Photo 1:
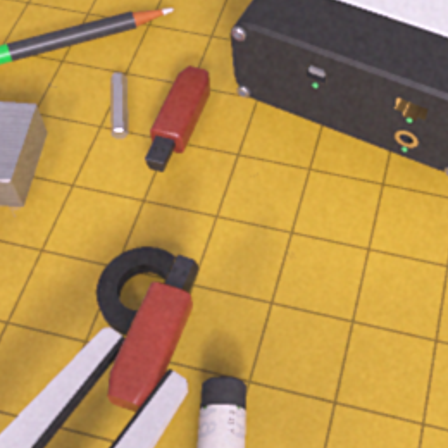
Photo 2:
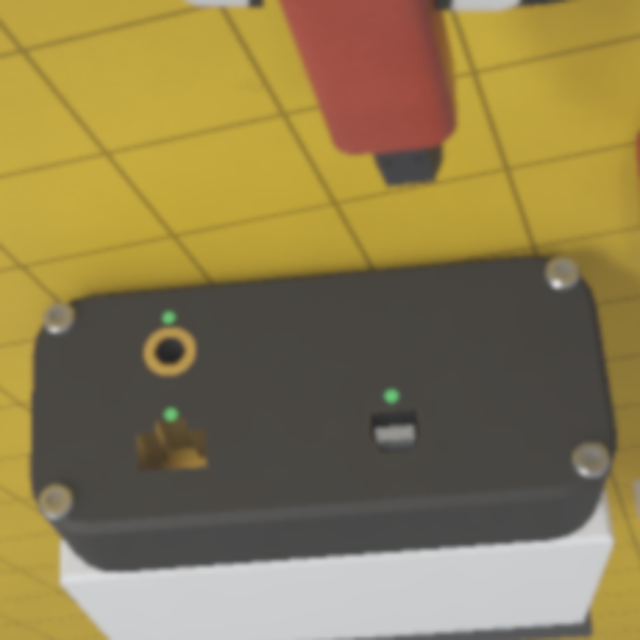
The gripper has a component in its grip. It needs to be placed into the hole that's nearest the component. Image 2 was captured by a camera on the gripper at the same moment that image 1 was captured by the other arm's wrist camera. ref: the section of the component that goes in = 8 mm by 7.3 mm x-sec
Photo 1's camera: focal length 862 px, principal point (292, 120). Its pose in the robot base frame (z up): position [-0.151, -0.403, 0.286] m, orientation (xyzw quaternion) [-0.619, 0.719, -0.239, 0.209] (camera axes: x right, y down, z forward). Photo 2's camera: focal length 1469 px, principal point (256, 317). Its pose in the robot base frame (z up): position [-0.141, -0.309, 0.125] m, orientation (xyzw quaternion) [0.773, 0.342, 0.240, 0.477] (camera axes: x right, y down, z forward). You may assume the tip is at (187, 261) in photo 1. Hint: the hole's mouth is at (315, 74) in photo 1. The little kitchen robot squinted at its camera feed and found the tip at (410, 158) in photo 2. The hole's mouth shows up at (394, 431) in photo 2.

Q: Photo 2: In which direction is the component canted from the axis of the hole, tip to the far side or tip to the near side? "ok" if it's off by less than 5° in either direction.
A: ok
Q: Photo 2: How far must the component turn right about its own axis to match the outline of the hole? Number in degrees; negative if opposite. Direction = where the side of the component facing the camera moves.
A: 3.2
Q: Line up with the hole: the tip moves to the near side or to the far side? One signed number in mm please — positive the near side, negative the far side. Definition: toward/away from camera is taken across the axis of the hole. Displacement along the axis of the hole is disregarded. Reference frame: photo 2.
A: -0.1
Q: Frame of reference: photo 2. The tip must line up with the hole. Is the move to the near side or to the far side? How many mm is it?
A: far side, 0.1 mm
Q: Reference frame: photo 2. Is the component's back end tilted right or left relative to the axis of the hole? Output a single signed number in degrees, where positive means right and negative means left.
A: -7.8
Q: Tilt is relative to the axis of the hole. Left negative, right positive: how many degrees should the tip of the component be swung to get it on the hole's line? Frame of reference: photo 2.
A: -7.8°
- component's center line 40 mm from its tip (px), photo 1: (136, 376)
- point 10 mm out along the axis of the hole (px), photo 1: (304, 92)
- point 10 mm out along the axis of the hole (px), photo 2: (393, 410)
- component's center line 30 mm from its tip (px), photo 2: (364, 3)
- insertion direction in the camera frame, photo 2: [0.11, 0.42, 0.90]
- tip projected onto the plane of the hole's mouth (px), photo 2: (417, 431)
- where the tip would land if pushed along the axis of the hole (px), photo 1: (306, 70)
